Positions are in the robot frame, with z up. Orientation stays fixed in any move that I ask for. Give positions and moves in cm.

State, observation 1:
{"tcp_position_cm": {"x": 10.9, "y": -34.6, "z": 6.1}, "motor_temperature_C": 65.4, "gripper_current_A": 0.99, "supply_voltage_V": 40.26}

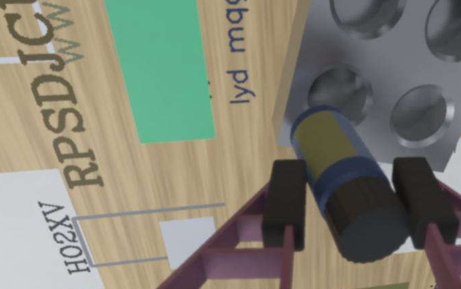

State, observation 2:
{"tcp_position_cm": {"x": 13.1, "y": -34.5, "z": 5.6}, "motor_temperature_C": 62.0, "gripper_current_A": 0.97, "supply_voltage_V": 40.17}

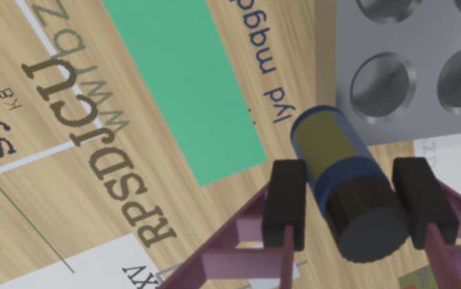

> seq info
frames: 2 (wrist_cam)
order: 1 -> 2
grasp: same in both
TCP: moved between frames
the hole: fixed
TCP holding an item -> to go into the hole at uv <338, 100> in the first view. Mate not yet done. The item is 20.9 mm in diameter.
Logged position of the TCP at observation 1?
{"x": 10.9, "y": -34.6, "z": 6.1}
